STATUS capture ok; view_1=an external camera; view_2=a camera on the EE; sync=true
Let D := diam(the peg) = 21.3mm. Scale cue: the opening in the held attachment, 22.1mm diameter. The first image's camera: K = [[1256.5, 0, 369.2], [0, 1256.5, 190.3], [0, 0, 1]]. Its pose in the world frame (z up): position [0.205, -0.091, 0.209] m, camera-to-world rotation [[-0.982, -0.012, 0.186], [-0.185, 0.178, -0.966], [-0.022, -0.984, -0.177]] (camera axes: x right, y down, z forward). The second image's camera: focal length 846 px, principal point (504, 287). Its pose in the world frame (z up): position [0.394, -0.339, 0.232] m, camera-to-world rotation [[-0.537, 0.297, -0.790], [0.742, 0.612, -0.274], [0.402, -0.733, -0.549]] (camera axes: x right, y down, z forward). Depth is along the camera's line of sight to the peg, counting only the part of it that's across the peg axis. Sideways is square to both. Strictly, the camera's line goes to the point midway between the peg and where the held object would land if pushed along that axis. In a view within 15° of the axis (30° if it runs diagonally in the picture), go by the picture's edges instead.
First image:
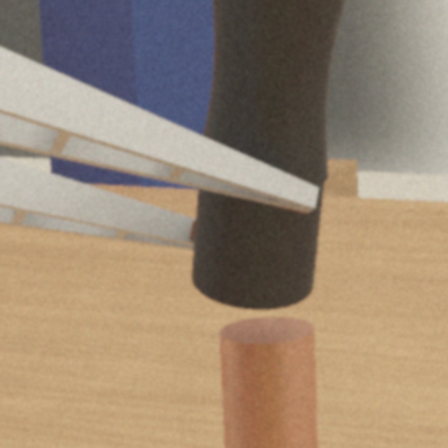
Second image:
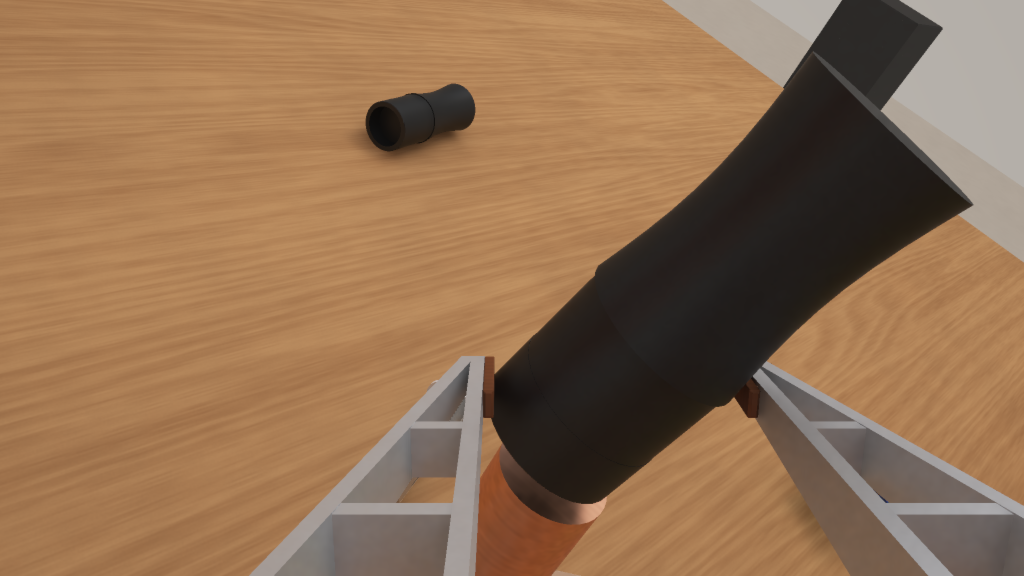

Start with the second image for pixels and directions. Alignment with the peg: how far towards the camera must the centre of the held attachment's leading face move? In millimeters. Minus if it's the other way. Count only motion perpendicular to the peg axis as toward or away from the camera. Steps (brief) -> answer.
The second image: lower end at (550, 433), peg at (553, 473)
The first image: lower end at (252, 281), peg at (267, 329)
Let g be the gap along the axis, d the offset away from the second image's camera, and s the offset to the right in the second image
s ≈ -4.4 mm
In the second image it looks 5.0 mm out along the axis: 0.74 g + 0.67 d + 0.01 s = 5.0
In the first image it looks -2.9 mm across the axis (right is positive): 0.99 d - 0.13 s = -2.9
Solving: g = 10.0 mm, d = -3.5 mm
Answer: -3.5
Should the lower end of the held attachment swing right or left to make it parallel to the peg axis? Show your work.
Lower end at (550, 433)
50 mm back along its center line: (773, 232)
If it were straight, that would be at (708, 200)
The difference has a component of 73.2 px right
At about 7.25 px/mm, that's 73.2 / 7.25 = 10.1 mm
Its top leans asin(10.1 / 50) = 12° that way, so its lower end points left
Answer: right
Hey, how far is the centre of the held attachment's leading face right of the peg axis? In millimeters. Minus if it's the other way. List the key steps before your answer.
Lower end at (550, 433), peg at (553, 473)
Gap along the axis ≈ 10.0 mm
Pushed straight on, it lands at (526, 469)
Its miss has a component of 25.0 px left
Scale that way ≈ 5.71 px/mm
Offset = 25.0 / 5.71 = 4.4 mm
Answer: -4.4
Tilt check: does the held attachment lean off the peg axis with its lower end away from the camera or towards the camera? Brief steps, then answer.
If it were straight, the held attachment would be seen about 50° from end-on
It's seen about 59° from end-on
Its top leans 59 - 50 = 9° away from the camera, so its lower end points towards the camera
Answer: towards
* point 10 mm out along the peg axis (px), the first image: (265, 286)
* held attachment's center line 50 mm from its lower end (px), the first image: (271, 70)
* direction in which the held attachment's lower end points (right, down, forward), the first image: [-0.12, 0.92, 0.38]
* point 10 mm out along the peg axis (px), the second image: (579, 437)
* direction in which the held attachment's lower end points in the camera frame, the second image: [-0.62, 0.65, 0.44]
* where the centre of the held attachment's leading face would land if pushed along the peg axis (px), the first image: (254, 324)
